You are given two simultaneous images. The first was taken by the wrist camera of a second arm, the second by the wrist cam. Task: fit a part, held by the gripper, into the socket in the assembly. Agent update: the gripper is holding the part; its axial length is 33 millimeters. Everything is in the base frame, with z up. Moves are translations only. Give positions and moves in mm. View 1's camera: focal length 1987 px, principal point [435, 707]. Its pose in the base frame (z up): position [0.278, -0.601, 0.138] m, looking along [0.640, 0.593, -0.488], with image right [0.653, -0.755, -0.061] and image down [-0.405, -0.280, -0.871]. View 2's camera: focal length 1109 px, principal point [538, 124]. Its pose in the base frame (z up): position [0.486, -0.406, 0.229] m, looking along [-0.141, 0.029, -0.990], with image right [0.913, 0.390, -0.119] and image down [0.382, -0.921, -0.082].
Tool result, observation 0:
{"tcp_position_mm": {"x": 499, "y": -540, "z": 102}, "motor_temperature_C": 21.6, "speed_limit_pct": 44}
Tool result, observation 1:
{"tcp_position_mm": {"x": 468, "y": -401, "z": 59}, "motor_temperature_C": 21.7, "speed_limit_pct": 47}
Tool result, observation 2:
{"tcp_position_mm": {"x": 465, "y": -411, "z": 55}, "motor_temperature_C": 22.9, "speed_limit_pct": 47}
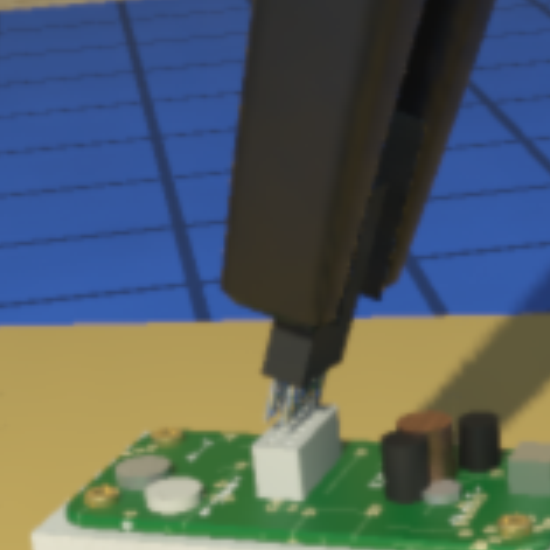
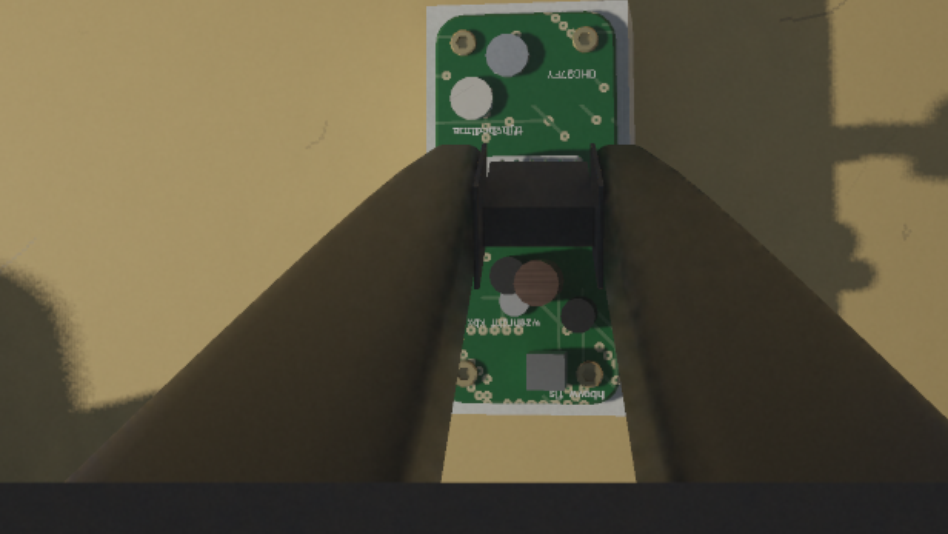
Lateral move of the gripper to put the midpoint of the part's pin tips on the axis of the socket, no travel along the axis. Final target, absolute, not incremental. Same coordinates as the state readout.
{"x": 464, "y": -413, "z": 55}
